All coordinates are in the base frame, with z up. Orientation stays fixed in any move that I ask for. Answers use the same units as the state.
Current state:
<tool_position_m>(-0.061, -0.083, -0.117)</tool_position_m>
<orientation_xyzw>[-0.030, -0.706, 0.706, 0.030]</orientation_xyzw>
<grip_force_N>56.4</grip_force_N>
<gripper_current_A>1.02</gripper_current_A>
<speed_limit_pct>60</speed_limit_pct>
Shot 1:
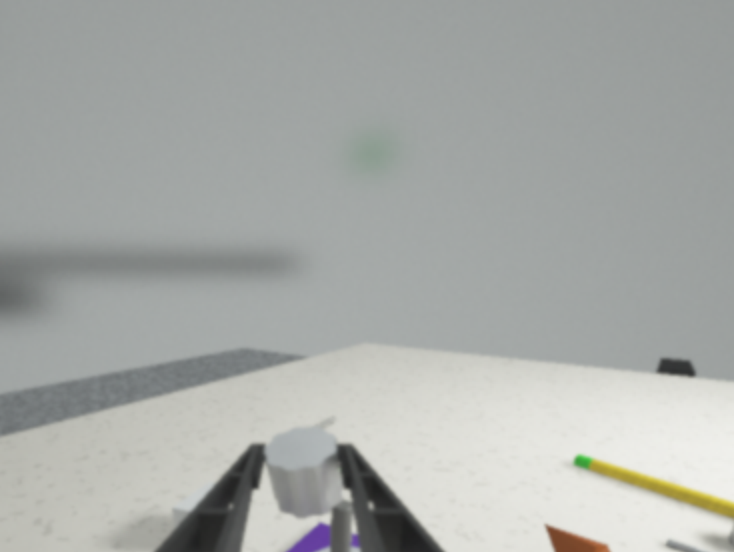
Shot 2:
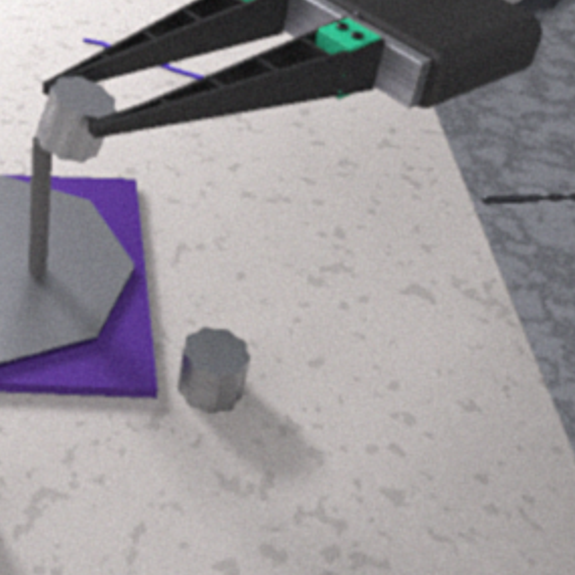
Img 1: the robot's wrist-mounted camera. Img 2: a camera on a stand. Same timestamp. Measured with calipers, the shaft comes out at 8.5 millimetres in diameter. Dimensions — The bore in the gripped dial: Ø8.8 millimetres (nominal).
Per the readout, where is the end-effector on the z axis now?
-0.117 m
